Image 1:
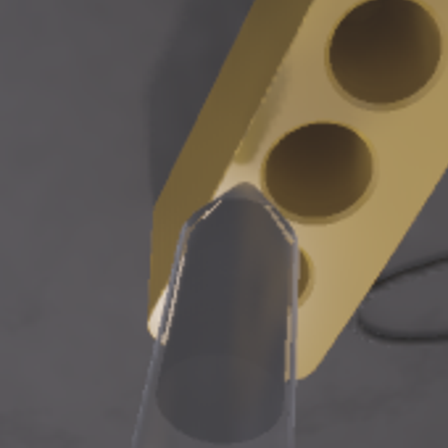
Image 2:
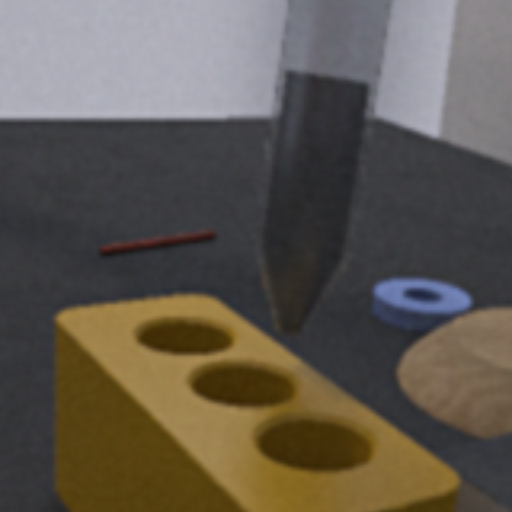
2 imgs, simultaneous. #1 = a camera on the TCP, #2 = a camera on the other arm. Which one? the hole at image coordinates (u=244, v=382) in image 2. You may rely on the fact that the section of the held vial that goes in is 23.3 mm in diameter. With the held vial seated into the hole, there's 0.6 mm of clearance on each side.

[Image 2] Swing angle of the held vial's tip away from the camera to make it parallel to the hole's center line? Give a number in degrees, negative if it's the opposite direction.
6
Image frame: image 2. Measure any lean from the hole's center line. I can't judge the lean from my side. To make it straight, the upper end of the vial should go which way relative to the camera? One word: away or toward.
toward
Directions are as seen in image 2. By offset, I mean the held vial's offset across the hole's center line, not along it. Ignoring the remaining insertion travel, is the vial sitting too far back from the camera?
Yes.
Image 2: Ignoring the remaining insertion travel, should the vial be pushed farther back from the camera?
No.
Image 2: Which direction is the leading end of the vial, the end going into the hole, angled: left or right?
left
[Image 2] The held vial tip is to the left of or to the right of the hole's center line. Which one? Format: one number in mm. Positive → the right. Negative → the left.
9.8
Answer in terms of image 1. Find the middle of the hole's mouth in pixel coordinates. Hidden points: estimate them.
[320, 174]
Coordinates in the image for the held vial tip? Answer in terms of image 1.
[245, 193]
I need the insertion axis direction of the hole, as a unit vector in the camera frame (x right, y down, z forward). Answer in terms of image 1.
[0.00, -0.40, 0.92]
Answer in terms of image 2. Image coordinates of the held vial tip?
[289, 334]
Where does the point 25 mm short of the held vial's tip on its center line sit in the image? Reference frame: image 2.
[304, 234]
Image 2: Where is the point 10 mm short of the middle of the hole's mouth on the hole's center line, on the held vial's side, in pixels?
[247, 343]
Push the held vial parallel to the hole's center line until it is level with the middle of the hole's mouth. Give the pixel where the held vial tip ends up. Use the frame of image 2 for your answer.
[286, 361]
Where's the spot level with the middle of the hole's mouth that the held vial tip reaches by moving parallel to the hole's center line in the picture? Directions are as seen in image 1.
[242, 176]
